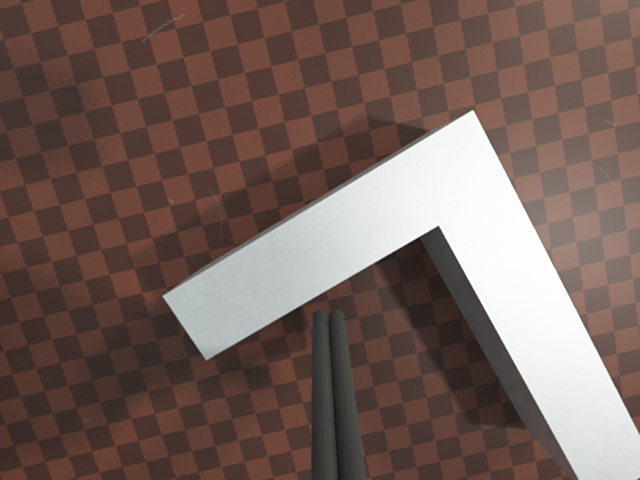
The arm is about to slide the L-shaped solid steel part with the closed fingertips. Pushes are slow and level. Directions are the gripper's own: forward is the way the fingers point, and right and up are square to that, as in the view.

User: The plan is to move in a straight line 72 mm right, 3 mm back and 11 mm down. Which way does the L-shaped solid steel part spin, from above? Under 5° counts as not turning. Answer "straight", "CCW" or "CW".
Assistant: CCW

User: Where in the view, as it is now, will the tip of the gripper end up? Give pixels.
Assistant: (562, 379)

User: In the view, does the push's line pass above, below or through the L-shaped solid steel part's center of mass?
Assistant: Below it
